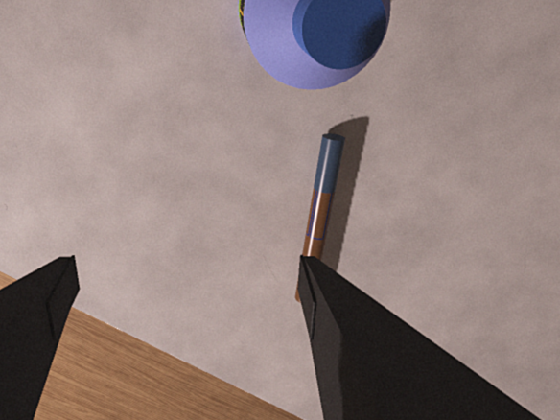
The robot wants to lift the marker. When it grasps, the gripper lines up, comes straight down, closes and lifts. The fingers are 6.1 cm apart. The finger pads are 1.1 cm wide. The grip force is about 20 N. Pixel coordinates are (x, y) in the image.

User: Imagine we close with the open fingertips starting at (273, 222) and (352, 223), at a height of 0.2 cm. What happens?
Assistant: It's held firmly, and lifts cleanly.
